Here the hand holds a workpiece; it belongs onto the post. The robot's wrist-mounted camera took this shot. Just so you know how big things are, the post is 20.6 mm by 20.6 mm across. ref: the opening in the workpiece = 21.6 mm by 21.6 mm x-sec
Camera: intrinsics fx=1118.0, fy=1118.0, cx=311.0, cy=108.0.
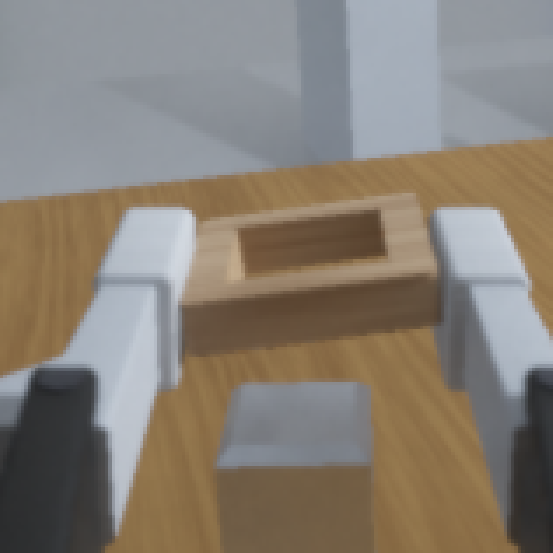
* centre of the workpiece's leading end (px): (315, 292)
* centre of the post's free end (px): (296, 411)
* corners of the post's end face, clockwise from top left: (243, 383), (356, 380), (355, 442), (230, 444)
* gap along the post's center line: 15.6 mm
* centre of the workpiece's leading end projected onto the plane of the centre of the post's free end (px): (320, 392)
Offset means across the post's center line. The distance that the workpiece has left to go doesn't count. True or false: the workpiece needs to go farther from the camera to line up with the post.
False
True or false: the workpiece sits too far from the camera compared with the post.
True
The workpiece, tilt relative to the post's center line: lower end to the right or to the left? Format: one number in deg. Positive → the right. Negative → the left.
5
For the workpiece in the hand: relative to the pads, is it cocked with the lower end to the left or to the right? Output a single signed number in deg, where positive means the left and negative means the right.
-8
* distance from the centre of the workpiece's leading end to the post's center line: 6.1 mm
